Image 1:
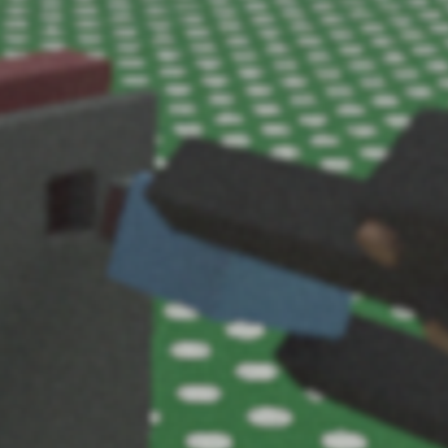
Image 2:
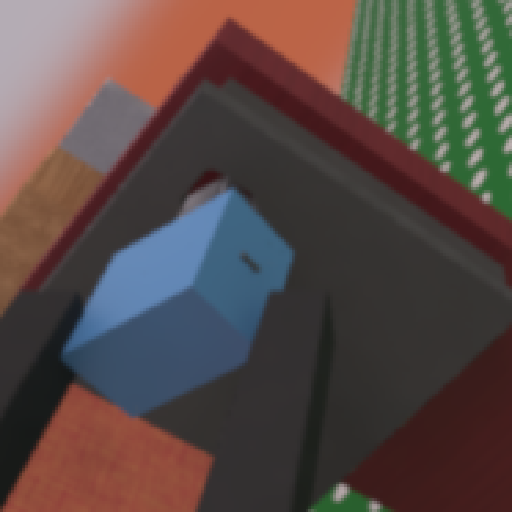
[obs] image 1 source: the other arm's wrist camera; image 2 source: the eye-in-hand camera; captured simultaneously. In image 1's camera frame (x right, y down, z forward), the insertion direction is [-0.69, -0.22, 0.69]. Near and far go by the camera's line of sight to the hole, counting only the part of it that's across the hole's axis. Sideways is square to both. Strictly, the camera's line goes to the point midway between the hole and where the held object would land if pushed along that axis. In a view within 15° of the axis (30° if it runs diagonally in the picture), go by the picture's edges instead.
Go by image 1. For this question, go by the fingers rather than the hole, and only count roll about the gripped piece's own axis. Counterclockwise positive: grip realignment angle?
-32°
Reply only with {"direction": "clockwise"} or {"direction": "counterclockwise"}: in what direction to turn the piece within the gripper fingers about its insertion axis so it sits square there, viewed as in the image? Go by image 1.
{"direction": "clockwise"}
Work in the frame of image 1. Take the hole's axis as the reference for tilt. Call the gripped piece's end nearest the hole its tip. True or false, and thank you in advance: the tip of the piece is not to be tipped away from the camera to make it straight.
True
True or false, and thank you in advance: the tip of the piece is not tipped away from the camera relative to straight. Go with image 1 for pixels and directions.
False
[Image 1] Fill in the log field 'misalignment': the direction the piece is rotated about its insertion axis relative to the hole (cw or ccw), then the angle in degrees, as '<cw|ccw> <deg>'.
cw 17
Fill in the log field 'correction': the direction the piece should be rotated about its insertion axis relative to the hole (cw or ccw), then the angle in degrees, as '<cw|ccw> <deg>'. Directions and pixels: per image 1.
ccw 17
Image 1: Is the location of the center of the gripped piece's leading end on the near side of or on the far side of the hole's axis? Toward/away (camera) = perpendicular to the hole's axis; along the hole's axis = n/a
far side
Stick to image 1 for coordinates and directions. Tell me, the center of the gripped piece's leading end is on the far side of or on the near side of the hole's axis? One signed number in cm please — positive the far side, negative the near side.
0.4
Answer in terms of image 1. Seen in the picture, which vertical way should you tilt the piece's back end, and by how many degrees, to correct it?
Up, 2°
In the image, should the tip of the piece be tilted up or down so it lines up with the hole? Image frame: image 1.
down
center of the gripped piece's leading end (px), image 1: (127, 212)
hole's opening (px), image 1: (72, 205)
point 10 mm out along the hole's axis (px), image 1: (123, 222)
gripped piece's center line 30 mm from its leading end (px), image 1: (282, 272)
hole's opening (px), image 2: (217, 201)
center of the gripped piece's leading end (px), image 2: (224, 205)
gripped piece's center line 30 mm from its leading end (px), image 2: (165, 343)
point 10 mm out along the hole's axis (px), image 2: (202, 235)
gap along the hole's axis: 0.6 cm
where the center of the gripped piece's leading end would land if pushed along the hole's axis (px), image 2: (233, 184)
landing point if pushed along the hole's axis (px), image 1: (95, 202)
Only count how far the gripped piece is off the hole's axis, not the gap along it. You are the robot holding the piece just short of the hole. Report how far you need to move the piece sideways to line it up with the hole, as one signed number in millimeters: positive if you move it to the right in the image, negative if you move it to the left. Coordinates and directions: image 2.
-1 mm
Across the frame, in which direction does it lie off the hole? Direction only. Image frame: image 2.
right
